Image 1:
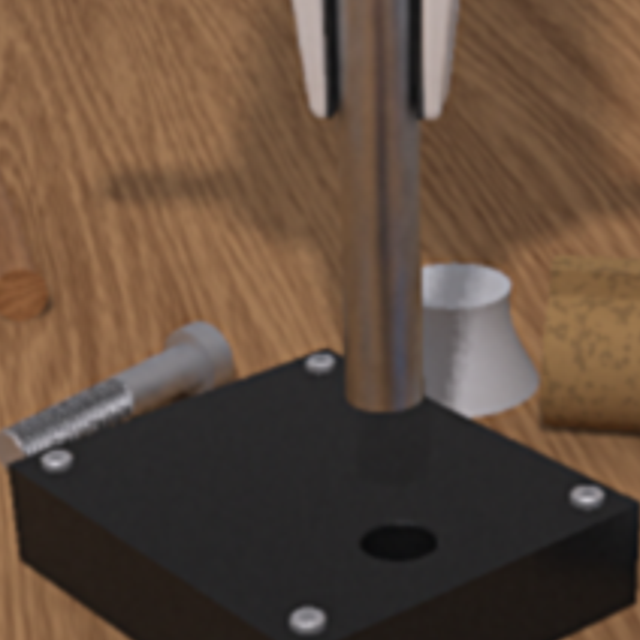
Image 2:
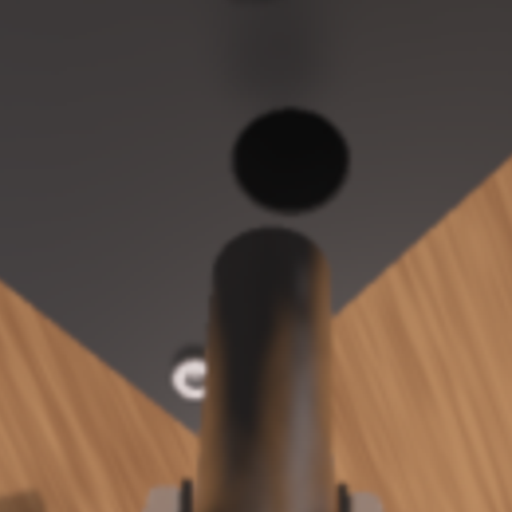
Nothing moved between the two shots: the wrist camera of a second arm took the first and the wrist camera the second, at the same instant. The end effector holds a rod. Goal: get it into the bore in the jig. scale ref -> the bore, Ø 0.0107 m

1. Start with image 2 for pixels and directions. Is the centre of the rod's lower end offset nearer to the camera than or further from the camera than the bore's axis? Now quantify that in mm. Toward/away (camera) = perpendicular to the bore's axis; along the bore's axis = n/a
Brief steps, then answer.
Image 2: leading end at (271, 279), bore at (290, 162)
Image 1: leading end at (384, 395), bore at (398, 541)
Let g be the gap along the axis, d the offset away from image 2's camera, and s the offset to the right in image 2
s ≈ -1.5 mm
In image 2 it looks 10.1 mm out along the axis: 0.44 g + 0.9 d + 0.01 s = 10.1
In image 1 it looks 19.6 mm out along the axis: 0.87 g - 0.49 d - 0.07 s = 19.6
Solving: g = 22.5 mm, d = 0.2 mm
So: further, 0.2 mm
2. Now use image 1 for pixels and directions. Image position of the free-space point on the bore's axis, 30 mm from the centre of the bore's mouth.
(395, 343)
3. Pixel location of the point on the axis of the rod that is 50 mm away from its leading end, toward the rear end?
(376, 21)
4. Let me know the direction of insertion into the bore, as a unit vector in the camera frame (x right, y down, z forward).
[0.04, 0.84, 0.54]
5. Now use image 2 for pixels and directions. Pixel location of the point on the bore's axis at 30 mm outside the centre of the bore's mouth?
(287, 321)
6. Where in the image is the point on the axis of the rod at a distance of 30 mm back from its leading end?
(265, 472)
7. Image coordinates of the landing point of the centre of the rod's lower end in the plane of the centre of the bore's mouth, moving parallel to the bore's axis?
(274, 163)
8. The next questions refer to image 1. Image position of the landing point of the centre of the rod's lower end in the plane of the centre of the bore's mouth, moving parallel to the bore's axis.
(388, 541)
